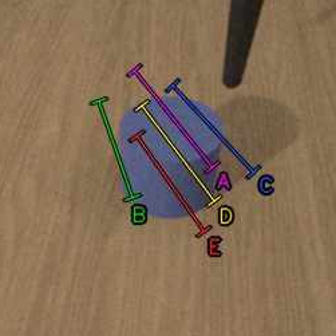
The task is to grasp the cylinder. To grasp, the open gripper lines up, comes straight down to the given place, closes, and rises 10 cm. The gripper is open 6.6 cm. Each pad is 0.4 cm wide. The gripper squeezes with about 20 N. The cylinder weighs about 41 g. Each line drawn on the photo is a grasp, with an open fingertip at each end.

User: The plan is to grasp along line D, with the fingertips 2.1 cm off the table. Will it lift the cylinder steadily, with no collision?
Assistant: Yes.
